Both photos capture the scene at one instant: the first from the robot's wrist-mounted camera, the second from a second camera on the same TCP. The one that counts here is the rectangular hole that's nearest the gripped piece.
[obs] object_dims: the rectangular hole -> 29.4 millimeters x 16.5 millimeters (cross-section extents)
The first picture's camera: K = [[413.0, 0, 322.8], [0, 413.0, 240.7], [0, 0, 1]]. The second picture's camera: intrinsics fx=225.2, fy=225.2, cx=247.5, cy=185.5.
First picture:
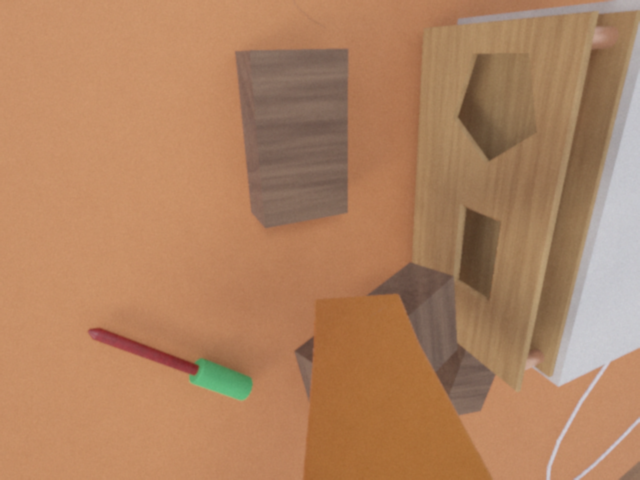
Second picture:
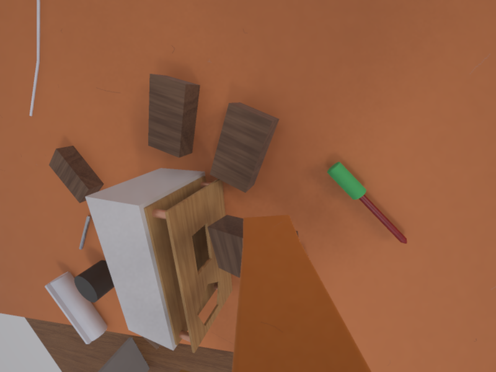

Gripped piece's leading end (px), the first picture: [434, 305]
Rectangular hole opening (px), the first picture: [474, 254]
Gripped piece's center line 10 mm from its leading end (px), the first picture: [416, 321]
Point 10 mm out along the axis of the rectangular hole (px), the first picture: [451, 261]
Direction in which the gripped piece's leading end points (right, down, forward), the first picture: [0.72, -0.44, 0.54]
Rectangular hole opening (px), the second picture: [202, 248]
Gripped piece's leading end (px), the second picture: [222, 241]
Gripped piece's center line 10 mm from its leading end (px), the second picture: [233, 245]
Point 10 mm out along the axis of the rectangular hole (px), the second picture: [215, 251]
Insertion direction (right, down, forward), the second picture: [-0.92, -0.09, 0.38]
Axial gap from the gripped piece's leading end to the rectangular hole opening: 19 mm
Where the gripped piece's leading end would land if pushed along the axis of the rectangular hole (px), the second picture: [197, 235]
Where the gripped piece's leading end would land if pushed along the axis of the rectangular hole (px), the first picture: [478, 290]
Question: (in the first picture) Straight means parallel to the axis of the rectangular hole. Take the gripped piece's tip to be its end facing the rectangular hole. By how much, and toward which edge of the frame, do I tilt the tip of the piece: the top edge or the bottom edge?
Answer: 17° toward the bottom edge
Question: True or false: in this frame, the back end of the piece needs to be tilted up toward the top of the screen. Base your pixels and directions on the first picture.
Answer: True
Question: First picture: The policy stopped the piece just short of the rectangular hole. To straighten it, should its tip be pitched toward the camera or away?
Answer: Its tip should be pitched toward the camera.
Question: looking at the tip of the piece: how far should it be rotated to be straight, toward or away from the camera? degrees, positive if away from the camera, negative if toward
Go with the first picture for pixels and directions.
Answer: -10°
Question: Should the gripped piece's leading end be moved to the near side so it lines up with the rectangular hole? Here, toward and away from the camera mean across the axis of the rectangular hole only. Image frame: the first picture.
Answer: Yes
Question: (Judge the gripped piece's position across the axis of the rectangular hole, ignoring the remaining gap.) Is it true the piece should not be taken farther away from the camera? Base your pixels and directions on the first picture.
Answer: Yes
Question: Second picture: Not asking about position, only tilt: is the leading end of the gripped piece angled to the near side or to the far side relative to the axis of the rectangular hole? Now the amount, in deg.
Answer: 19° to the far side
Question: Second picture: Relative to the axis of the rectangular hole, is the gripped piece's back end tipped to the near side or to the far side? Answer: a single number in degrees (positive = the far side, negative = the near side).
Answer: -19
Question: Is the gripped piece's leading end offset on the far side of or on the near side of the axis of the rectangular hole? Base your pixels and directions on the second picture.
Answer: Near side
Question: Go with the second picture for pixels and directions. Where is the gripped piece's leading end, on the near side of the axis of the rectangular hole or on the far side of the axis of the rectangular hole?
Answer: Near side
